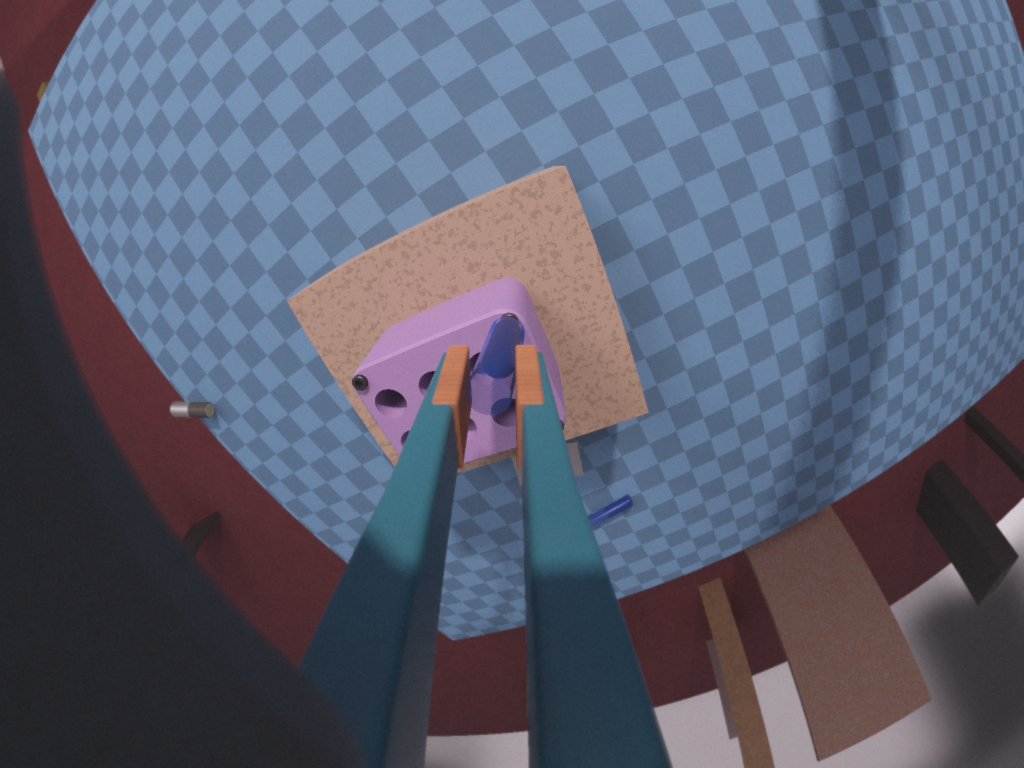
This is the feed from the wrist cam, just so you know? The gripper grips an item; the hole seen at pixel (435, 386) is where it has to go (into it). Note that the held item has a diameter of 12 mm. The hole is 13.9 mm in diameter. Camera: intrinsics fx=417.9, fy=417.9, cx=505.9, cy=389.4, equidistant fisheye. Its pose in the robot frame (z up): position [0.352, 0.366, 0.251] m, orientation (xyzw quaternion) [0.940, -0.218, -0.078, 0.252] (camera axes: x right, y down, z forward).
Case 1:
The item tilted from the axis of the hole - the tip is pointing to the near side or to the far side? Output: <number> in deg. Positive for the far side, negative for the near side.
-1
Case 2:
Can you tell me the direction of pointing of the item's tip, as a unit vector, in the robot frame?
[0.08, -0.04, -1.00]
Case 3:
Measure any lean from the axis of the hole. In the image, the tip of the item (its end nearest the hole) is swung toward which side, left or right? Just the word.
right
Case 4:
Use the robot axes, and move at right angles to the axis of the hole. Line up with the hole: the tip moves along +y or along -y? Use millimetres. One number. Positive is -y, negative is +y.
10.7
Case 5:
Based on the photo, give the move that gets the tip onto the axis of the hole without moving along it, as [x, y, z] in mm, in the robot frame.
[-36.9, -10.7, 0.0]
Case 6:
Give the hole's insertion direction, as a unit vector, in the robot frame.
[0.00, 0.00, -1.00]
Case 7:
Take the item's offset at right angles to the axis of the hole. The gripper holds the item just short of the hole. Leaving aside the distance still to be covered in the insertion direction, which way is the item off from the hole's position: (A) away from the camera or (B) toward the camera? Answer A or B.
B
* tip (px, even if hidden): (507, 331)
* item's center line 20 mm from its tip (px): (499, 357)
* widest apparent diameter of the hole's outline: 35 px
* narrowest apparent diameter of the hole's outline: 30 px
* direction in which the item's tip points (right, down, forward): [0.12, -0.51, 0.85]
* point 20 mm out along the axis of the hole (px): (425, 415)
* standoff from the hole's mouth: 6.7 mm
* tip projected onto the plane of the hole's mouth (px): (508, 324)
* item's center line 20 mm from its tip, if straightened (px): (505, 357)
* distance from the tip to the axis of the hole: 38.4 mm
